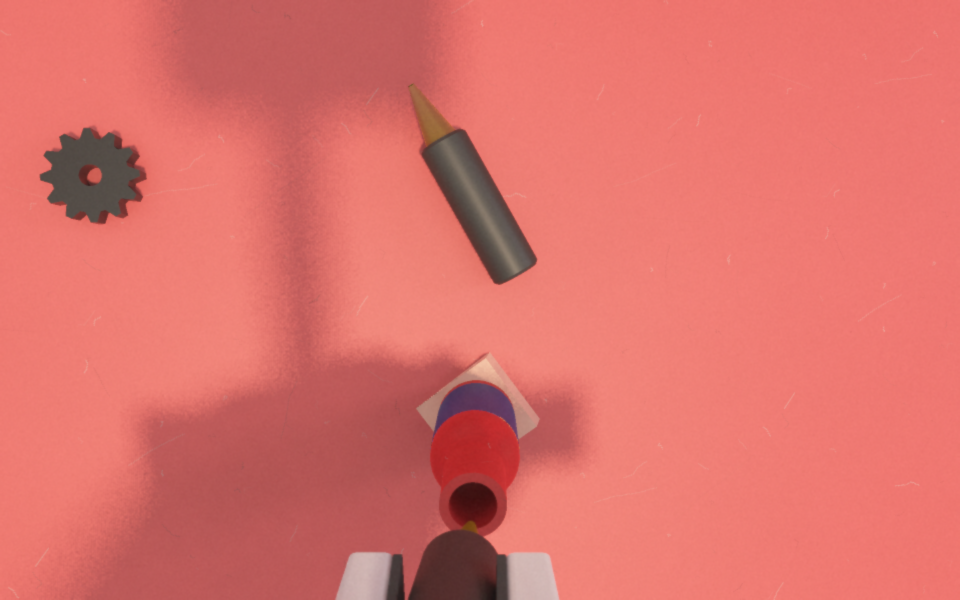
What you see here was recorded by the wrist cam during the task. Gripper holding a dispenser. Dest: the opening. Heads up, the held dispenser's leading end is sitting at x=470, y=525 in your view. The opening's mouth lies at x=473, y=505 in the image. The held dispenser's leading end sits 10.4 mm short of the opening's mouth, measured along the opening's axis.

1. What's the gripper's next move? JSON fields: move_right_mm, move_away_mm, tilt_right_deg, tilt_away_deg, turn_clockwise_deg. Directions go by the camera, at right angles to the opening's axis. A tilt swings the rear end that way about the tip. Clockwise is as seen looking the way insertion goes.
{"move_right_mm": 0.3, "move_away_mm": 0.0, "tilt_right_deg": 4, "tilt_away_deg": -1, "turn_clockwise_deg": 0}
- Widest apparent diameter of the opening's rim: 49 px
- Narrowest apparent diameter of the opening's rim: 47 px
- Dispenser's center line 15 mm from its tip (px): x=462, y=559
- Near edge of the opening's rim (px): x=474, y=482
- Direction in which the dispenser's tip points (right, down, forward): [0.08, -0.14, 0.99]
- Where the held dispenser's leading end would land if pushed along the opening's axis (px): x=471, y=505
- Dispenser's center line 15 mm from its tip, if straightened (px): x=469, y=559
